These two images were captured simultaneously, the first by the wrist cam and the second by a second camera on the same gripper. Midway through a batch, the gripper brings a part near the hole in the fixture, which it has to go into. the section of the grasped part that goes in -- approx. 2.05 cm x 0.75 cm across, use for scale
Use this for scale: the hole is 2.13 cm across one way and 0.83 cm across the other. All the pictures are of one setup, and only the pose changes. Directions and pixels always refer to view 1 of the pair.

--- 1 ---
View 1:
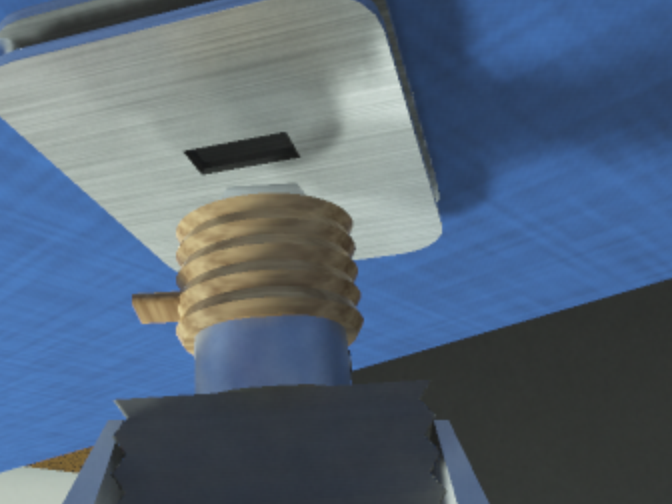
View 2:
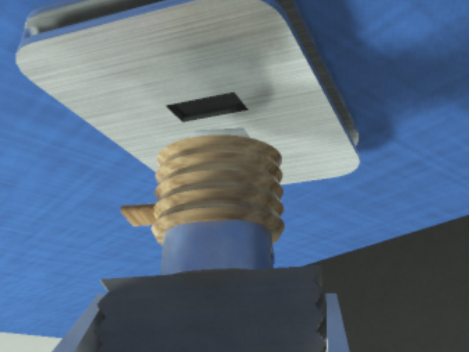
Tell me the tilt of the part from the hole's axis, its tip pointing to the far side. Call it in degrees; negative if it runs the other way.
1
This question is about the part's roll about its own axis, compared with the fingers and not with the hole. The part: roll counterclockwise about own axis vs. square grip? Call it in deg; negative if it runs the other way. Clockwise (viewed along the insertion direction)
0

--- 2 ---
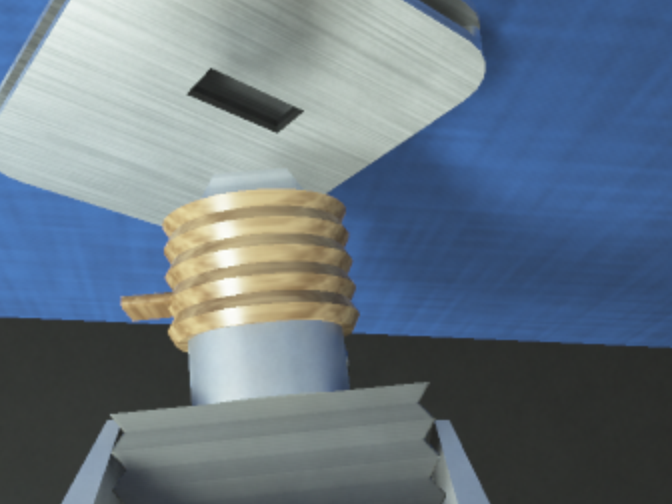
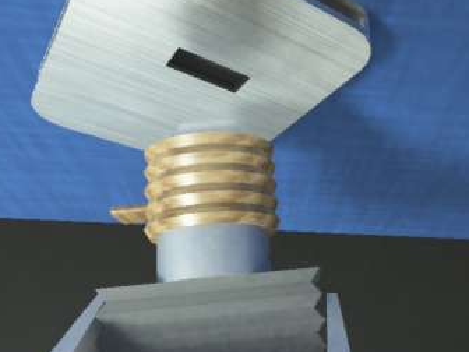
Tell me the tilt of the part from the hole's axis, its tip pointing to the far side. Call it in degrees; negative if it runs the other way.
-7
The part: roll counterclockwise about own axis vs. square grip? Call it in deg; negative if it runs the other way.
0

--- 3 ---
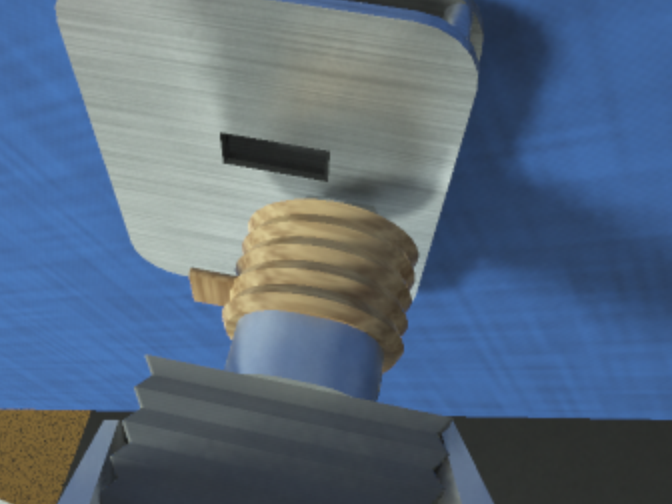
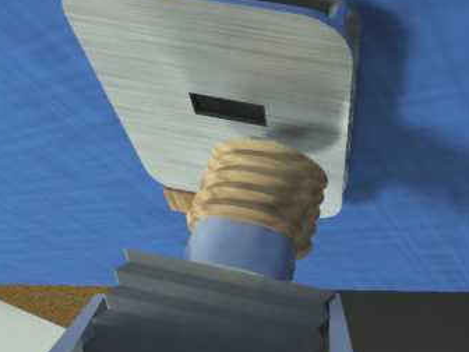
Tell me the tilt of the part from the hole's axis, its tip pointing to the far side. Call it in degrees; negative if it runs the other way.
0
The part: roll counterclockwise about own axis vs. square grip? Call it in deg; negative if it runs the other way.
-1
